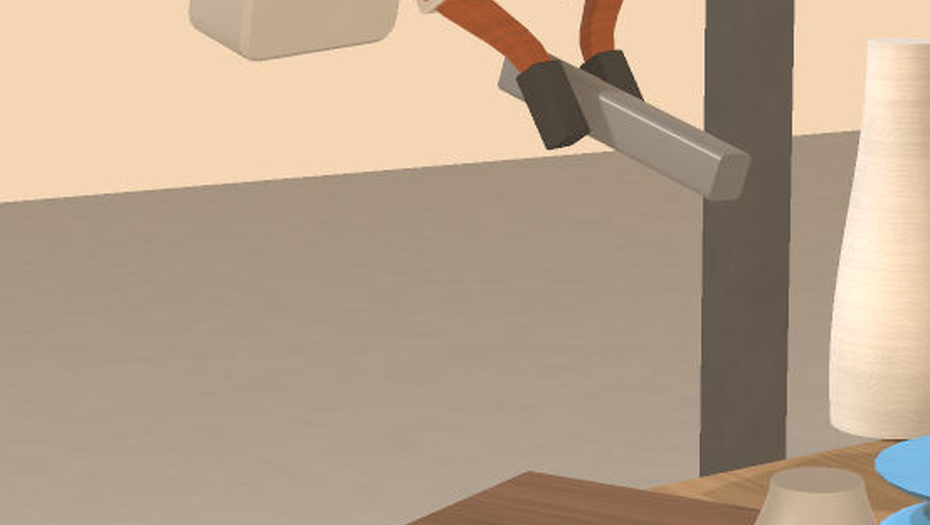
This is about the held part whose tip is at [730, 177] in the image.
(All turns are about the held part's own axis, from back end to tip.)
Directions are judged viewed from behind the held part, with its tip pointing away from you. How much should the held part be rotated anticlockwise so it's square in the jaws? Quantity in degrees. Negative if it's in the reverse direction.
-8

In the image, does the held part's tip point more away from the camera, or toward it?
Toward
